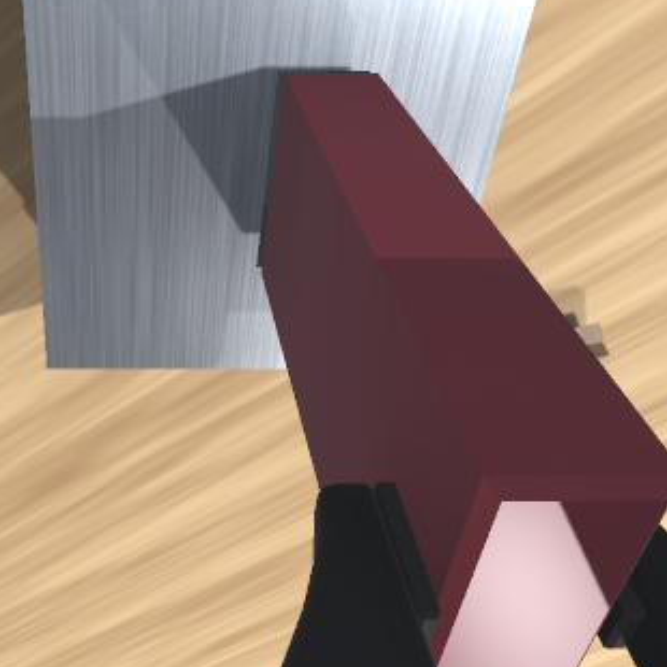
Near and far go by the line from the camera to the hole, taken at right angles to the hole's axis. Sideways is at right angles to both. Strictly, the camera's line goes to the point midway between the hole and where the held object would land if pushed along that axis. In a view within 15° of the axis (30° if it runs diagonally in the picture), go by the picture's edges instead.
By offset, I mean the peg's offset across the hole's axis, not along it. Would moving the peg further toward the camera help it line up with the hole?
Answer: No

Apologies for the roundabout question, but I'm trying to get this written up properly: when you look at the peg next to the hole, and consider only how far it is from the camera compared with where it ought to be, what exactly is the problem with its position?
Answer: It's too close to the camera

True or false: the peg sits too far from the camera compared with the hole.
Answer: False
